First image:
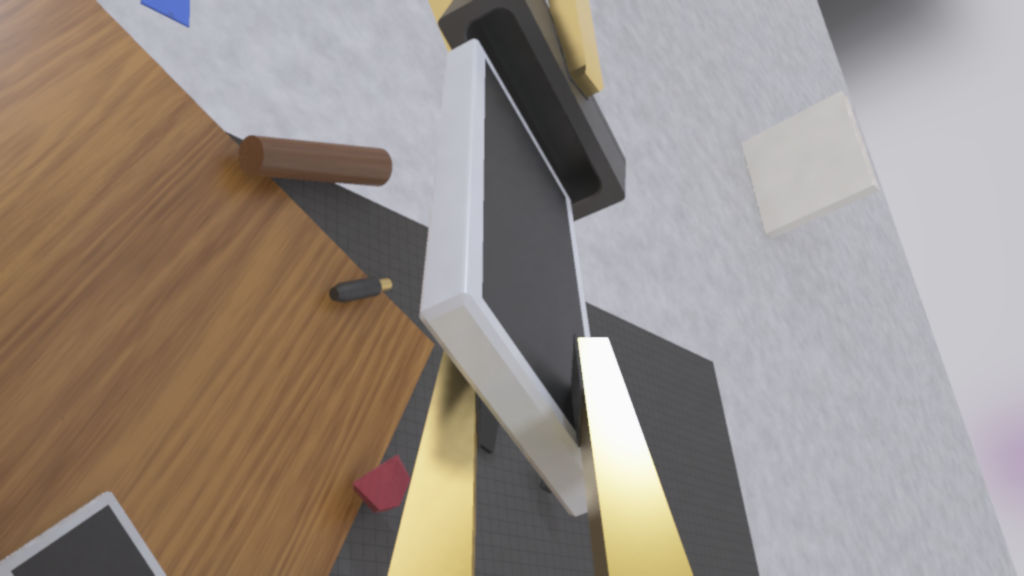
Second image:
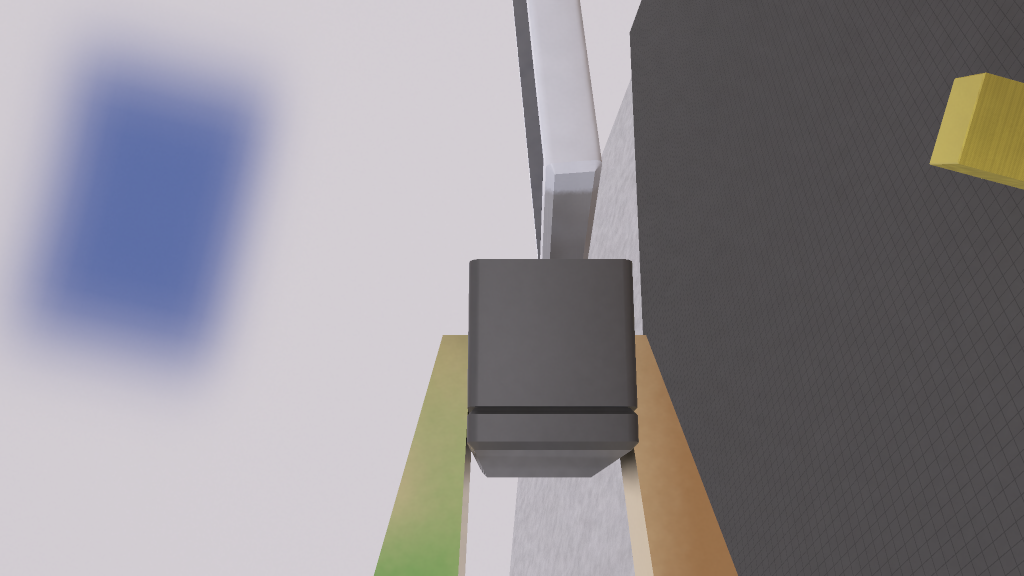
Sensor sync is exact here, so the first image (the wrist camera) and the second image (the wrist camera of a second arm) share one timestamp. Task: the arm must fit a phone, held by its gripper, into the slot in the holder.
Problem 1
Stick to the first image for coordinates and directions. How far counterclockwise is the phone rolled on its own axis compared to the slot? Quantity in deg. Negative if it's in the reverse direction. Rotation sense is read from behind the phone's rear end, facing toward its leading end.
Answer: -1
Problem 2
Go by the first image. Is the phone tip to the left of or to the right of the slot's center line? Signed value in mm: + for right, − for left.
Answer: -5.1
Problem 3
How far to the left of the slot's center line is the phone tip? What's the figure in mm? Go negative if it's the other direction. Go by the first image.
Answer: +5.1
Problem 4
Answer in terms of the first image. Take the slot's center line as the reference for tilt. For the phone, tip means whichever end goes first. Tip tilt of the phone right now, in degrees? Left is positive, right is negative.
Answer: +9°
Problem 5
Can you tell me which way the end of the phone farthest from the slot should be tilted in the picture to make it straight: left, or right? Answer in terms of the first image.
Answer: Left
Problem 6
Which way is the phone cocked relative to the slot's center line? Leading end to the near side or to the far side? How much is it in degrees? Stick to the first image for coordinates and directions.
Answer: 3° to the near side
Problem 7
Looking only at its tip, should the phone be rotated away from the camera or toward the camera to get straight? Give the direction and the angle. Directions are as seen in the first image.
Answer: Away from the camera, 3°
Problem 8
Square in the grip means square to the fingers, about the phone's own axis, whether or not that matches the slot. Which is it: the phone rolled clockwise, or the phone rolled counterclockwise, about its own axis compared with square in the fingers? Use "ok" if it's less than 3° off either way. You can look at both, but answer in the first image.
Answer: counterclockwise
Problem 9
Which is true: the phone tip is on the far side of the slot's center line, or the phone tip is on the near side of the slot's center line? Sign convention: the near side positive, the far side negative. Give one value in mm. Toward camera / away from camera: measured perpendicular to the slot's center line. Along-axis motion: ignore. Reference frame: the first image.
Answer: -1.7
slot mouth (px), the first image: [535, 113]
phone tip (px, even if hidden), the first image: [511, 130]
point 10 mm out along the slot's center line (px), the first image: [532, 125]
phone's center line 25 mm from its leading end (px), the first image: [513, 172]
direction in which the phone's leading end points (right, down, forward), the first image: [-0.02, -0.58, 0.81]
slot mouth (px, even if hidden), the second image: [543, 314]
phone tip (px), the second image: [567, 244]
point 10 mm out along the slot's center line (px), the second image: [542, 265]
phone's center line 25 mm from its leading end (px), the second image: [555, 136]
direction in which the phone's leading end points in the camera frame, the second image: [0.08, 0.92, -0.39]
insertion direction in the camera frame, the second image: [0.00, 0.96, -0.26]
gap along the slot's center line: 13.7 mm
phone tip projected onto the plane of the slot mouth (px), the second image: [569, 311]
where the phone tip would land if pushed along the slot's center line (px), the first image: [517, 113]
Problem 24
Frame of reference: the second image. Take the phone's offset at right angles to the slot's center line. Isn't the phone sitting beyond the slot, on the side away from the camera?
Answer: No
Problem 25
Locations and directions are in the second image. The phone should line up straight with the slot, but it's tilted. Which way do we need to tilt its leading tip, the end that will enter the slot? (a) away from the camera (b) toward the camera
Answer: a
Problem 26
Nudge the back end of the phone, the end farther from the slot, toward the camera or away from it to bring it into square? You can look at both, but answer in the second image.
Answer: Toward the camera
